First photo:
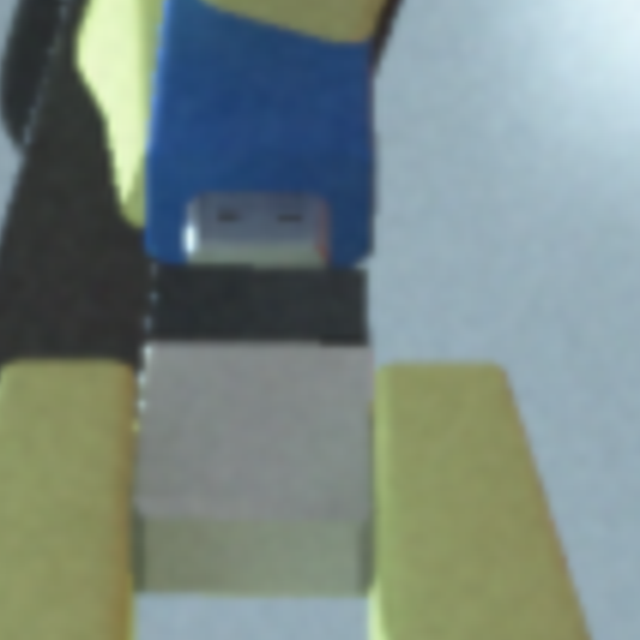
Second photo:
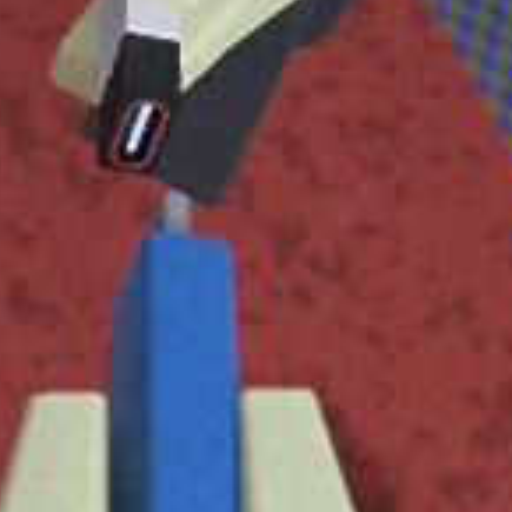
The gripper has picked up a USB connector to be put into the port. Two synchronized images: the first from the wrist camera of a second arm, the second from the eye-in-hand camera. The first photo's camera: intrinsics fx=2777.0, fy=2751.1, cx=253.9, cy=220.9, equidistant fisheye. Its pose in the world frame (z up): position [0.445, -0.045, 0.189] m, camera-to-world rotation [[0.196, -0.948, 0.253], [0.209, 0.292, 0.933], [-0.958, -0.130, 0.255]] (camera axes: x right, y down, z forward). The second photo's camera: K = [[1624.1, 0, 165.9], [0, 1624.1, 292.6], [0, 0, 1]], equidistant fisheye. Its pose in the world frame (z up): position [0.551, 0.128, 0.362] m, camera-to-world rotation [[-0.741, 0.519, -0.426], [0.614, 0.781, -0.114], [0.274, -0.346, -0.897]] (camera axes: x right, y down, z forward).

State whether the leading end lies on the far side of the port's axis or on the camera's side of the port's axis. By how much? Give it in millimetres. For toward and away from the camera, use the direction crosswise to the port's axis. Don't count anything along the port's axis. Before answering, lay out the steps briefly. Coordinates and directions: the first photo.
The first photo: leading end at (257, 263), port at (260, 310)
The second photo: leading end at (166, 218), port at (138, 134)
Let g be the gap along the axis, d the offset away from the first photo's camera, and s the offset to the right in the first photo
s ≈ -0.3 mm
In the first photo it looks 2.7 mm out along the axis: 0.48 g - 0.88 d = 2.7
In the second photo it looks 7.8 mm out along the axis: 0.74 g + 0.16 d + 0.66 s = 7.8
Solving: g = 10.3 mm, d = 2.5 mm
Answer: 2.5 mm to the far side
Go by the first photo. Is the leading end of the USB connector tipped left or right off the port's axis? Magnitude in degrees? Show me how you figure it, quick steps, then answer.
Leading end at (257, 263)
30 mm back along its center line: (265, 56)
If it were straight, that would be at (266, 56)
The difference has a component of 0.1 px left
At about 14.86 px/mm, that's 0.1 / 14.86 = 0.0 mm
Its tail end leans asin(0.0 / 30) = 0° that way
Answer: 0 deg
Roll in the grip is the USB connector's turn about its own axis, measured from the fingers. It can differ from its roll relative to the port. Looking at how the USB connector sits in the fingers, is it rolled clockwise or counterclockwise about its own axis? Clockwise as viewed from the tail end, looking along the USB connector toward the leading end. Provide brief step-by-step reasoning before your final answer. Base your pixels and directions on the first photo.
Across its leading end, its midline runs from (186, 261) to (328, 264)
Square in the fingers, that would run from (189, 244) to (325, 281)
So it's rolled about 16° clockwise
Answer: clockwise
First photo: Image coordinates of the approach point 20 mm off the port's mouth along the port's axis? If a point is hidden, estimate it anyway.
(266, 151)
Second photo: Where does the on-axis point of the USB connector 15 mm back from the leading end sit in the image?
(169, 351)
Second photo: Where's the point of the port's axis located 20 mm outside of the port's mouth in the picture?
(140, 300)
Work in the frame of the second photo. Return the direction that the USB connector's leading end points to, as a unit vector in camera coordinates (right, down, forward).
[-0.02, -0.80, 0.60]
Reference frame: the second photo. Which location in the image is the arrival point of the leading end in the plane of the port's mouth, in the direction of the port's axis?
(165, 136)
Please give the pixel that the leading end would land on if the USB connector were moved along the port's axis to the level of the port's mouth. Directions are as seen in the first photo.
(254, 350)
